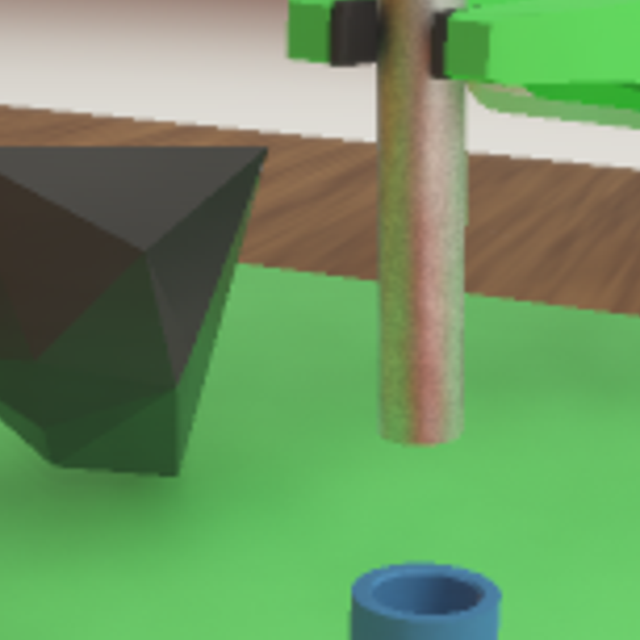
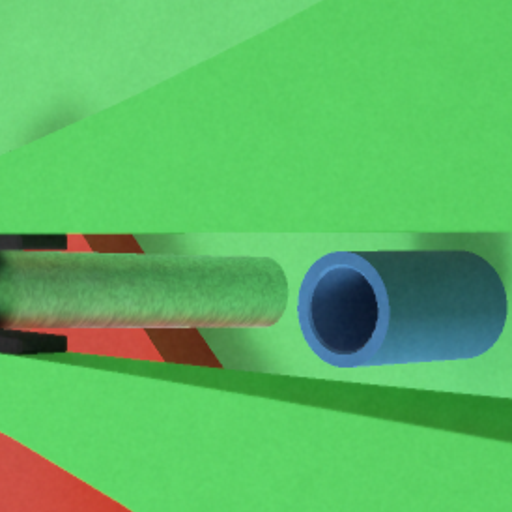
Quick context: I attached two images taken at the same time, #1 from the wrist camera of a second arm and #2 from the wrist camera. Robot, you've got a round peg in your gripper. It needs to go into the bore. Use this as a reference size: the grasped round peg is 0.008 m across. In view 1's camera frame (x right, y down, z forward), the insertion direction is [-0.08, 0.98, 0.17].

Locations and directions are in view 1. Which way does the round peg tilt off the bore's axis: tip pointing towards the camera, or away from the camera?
Away
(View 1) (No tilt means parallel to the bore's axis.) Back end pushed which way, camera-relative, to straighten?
Away from the camera.
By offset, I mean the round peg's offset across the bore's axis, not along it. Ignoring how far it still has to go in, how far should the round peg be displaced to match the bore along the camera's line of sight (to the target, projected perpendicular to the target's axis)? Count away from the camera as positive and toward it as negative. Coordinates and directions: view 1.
-2.7 mm
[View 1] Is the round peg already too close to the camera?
No
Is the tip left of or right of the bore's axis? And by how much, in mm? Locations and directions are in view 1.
Left, 1.5 mm
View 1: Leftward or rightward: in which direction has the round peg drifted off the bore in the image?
Leftward
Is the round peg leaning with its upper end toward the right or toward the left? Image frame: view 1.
Its upper end is leaning toward the left.
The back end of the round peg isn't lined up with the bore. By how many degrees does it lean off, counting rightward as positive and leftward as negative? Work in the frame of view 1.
-3°
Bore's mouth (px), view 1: (426, 591)
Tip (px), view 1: (421, 430)
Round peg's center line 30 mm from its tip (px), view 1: (421, 119)
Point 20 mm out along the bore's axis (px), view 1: (440, 387)
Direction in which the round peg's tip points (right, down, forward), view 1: [-0.03, 0.97, 0.23]
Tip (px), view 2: (264, 291)
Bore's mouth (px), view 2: (341, 309)
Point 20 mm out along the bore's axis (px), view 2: (219, 314)
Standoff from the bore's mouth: 14.9 mm
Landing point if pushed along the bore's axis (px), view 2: (354, 289)
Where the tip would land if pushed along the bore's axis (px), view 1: (411, 579)
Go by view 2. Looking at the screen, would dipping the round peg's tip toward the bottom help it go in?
No
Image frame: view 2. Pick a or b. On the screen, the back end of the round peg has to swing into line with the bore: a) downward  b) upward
a
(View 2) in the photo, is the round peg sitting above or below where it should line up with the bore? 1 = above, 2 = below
1
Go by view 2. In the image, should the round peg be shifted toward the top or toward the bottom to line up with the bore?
Toward the bottom
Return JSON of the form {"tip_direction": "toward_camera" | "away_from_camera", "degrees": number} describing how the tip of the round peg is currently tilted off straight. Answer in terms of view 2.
{"tip_direction": "toward_camera", "degrees": 5}
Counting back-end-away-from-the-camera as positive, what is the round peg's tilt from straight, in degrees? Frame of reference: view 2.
5 degrees
